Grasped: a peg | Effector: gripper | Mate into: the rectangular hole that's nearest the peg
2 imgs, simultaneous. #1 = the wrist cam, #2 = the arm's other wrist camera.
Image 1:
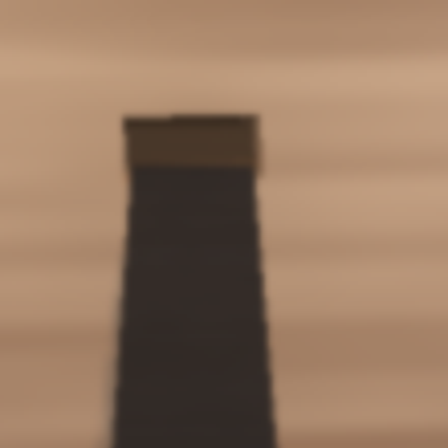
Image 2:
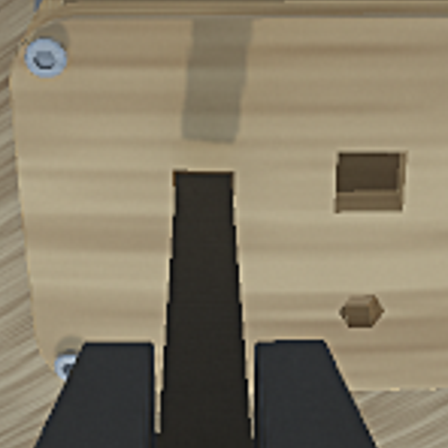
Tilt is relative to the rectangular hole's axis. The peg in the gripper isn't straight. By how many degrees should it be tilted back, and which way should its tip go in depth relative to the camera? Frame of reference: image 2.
8.6°, tip toward the camera
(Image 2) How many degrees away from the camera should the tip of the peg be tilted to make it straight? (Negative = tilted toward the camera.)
-8.6°
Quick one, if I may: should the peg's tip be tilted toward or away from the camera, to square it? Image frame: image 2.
Toward
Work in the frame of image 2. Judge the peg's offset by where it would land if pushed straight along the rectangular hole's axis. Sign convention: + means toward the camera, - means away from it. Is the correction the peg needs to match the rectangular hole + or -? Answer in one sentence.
The correction is -.
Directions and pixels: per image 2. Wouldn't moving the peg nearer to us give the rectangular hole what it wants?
No
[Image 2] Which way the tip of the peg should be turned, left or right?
It should be turned to the right.
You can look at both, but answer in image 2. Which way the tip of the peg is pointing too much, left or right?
It points too much to the left.
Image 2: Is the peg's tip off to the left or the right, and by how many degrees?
The left, 1.6°
